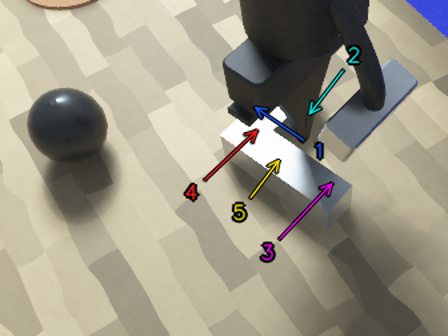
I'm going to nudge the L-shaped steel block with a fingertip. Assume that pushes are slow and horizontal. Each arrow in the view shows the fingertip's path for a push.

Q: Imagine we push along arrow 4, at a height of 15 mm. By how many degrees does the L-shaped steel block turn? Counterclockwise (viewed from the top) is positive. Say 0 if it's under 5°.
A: -25
